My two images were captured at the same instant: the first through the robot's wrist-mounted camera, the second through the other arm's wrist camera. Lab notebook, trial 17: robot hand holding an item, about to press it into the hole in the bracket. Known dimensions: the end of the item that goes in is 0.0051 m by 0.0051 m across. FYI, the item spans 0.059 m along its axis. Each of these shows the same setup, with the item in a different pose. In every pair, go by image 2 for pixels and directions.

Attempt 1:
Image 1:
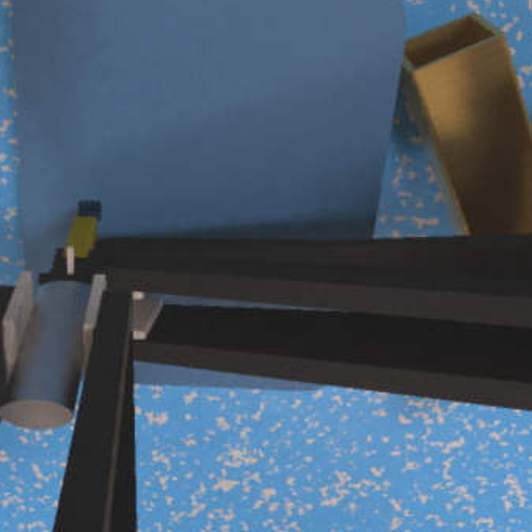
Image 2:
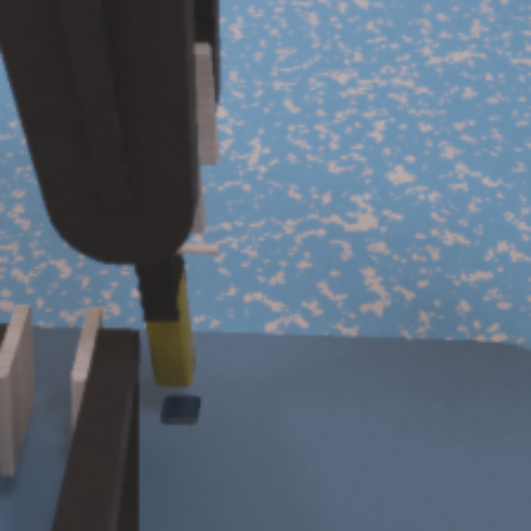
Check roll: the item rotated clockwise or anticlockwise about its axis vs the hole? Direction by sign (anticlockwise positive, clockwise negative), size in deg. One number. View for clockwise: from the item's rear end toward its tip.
0

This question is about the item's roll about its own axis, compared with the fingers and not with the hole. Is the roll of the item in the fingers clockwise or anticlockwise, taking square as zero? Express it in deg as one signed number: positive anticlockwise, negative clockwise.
0

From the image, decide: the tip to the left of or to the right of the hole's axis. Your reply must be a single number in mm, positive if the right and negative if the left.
0

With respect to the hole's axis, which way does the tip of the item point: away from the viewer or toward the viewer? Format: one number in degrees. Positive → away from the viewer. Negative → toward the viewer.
0

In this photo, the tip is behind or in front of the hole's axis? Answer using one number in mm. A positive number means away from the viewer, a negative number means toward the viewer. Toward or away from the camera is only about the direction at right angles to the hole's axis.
0

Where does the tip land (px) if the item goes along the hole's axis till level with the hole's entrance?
[180, 409]

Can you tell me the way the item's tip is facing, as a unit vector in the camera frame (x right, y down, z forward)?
[0.07, 0.80, 0.60]

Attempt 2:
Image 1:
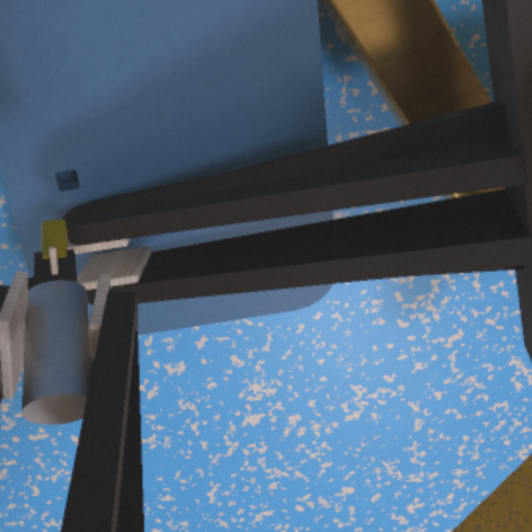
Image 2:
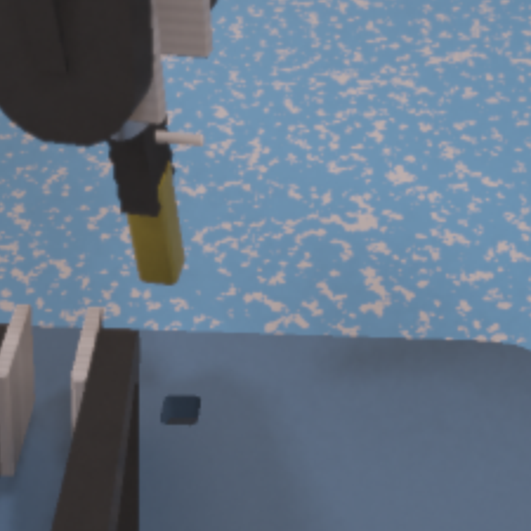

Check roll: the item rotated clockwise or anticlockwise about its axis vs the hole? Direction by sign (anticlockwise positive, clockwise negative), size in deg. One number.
-7

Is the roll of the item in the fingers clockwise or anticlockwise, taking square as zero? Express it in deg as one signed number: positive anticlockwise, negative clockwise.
+4

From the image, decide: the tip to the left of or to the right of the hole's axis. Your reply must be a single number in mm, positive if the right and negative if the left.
0

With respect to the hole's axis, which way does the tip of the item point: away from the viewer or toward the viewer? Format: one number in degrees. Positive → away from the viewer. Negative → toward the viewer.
+5

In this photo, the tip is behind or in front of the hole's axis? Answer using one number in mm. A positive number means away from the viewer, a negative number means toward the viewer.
+1

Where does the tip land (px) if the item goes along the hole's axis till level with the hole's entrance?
[180, 403]

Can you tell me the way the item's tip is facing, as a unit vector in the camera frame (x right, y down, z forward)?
[0.09, 0.73, 0.67]

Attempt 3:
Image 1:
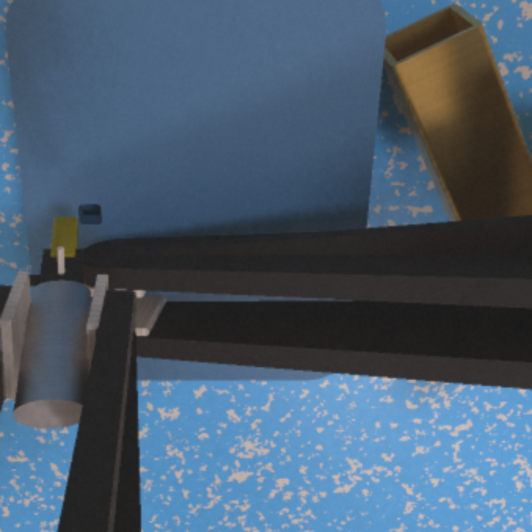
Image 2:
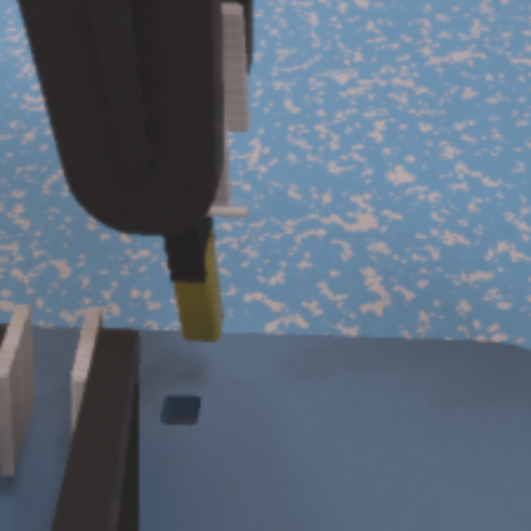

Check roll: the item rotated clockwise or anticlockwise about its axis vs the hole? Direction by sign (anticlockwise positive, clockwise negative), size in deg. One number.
-3

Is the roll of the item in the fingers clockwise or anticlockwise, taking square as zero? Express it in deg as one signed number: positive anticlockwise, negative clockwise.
0

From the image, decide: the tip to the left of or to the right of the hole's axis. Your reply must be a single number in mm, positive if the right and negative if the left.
+4

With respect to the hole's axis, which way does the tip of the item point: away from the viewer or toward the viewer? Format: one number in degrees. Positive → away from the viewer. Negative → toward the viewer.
+6

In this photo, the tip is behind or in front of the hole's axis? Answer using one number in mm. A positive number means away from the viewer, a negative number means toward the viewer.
+2

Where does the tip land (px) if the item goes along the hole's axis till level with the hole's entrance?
[210, 392]

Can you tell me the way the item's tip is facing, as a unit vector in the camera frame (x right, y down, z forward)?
[0.09, 0.73, 0.68]

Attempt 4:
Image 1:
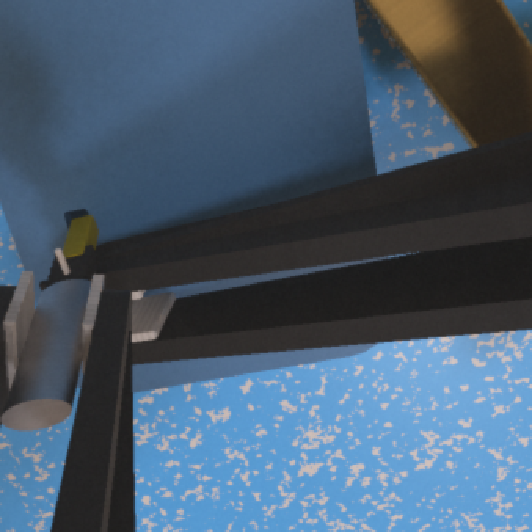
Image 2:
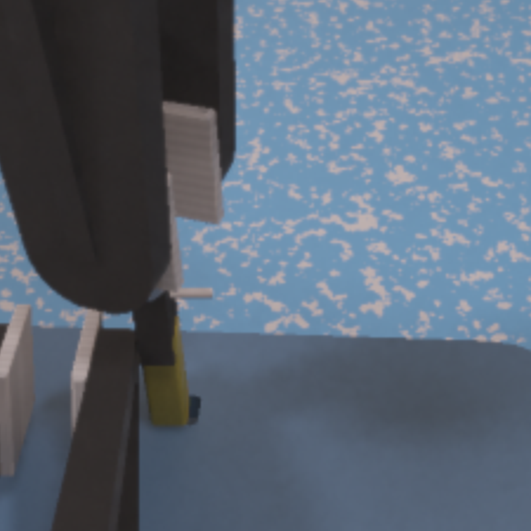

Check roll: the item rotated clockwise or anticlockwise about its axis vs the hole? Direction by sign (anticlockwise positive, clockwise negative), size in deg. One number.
+4

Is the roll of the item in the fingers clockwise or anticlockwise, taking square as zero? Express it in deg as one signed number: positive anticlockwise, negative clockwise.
+19

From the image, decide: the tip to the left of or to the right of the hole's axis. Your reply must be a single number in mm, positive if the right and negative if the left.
-1

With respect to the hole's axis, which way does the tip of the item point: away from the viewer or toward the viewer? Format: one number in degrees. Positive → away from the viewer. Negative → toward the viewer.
0

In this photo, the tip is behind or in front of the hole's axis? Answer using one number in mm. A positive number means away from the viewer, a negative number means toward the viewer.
-1

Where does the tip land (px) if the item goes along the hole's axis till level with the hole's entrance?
[171, 417]

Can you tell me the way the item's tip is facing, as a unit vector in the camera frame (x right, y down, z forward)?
[0.07, 0.80, 0.60]

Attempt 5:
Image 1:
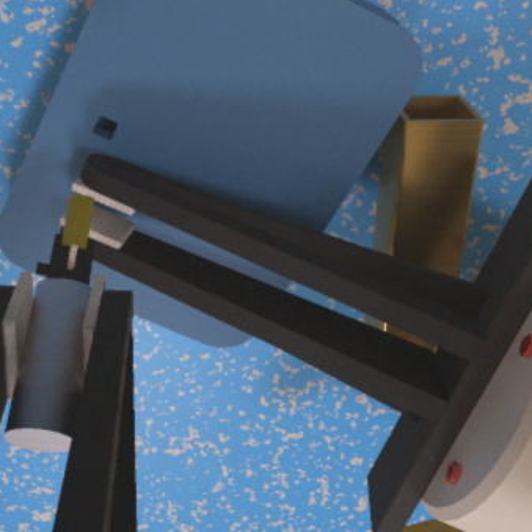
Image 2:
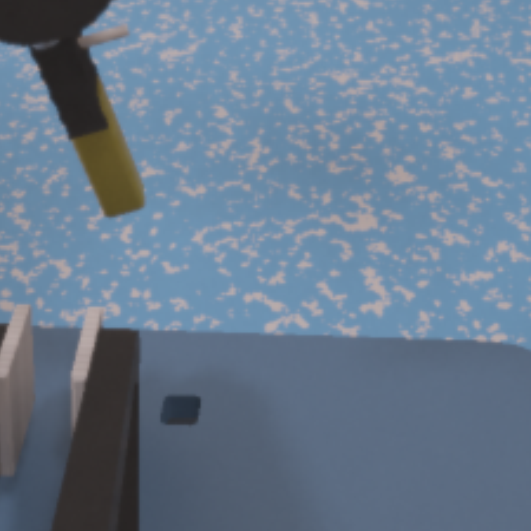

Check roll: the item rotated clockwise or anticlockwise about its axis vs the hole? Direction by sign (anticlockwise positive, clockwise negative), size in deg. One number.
+13

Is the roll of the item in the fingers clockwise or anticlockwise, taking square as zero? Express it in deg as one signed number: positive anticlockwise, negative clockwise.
-11

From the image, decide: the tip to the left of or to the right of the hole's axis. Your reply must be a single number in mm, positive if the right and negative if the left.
-3

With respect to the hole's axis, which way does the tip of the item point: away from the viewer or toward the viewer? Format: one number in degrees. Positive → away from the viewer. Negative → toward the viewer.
+3

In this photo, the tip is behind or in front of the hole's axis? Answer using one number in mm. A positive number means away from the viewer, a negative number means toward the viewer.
+1

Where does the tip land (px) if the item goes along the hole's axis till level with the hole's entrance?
[157, 408]

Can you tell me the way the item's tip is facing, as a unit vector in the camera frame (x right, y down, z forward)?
[0.25, 0.73, 0.64]
